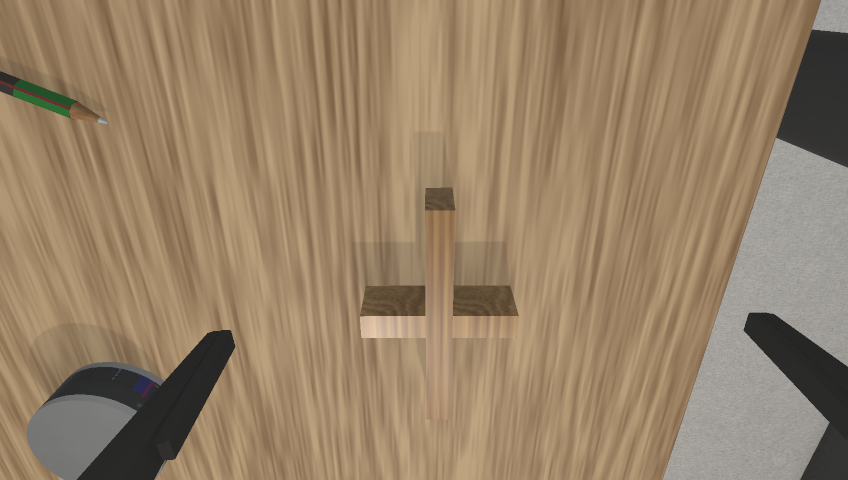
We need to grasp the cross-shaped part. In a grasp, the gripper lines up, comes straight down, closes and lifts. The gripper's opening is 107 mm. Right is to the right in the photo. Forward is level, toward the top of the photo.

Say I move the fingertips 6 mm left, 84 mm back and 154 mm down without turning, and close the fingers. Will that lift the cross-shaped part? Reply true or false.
true

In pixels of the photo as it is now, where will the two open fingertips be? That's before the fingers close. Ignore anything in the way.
(342, 286) and (531, 279)

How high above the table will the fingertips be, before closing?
20 mm

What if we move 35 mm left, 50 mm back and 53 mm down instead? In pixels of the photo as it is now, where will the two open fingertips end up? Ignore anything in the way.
(211, 358) and (513, 348)

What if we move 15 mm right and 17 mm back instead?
(313, 396) and (791, 382)

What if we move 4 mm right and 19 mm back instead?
(264, 403) and (736, 389)
